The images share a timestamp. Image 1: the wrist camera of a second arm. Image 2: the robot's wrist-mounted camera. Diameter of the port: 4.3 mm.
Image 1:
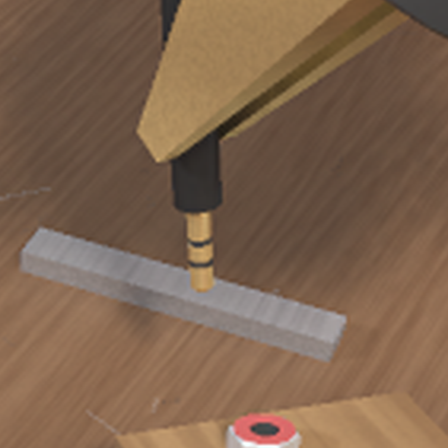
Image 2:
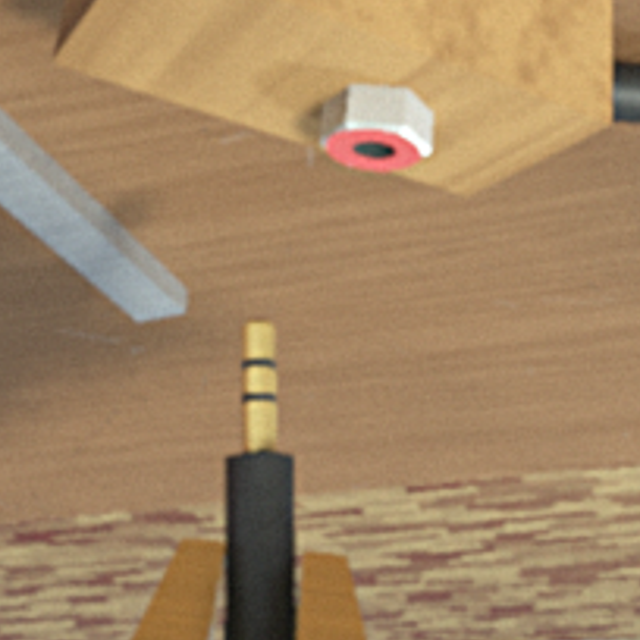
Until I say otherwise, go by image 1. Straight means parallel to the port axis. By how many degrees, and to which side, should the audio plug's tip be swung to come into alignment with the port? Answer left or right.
5 degrees, left
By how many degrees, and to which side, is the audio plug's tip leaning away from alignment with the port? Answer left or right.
5 degrees, right
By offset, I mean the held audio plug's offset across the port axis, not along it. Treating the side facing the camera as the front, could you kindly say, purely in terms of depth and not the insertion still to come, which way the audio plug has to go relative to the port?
Toward the front
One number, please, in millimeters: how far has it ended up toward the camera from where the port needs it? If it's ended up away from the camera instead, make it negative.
-21.4 mm
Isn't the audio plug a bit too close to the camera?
No
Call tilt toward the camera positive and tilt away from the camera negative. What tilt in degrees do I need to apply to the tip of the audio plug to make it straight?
+5°
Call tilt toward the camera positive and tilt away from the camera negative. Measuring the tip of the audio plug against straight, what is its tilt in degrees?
-5°
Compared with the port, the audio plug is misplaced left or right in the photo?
Left
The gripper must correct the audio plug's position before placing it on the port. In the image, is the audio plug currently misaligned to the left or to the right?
To the left
